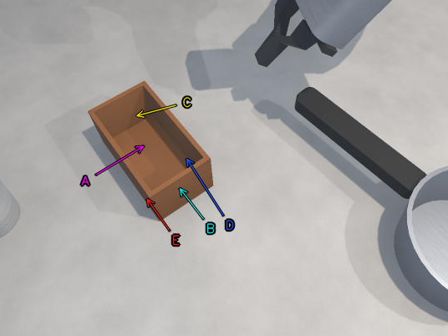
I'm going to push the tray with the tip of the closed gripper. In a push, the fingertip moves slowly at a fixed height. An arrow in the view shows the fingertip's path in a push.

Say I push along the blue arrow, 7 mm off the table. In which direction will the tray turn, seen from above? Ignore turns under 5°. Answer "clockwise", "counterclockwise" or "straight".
counterclockwise
